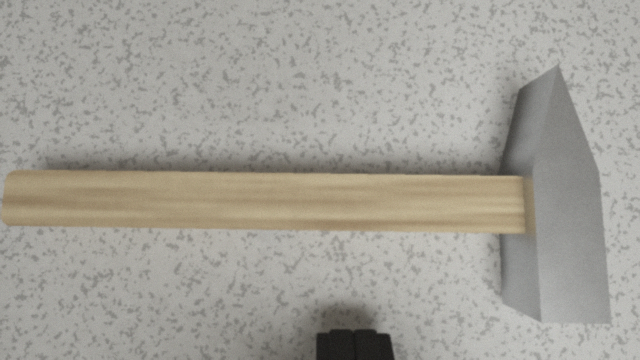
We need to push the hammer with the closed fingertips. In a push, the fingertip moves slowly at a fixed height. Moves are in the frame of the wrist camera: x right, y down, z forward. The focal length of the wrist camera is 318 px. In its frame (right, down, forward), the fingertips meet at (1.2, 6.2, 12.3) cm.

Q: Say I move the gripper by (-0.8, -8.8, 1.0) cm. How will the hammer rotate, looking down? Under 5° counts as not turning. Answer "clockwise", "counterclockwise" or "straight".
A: clockwise

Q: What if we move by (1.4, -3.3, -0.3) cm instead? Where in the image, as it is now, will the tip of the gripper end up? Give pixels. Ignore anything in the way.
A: (389, 256)
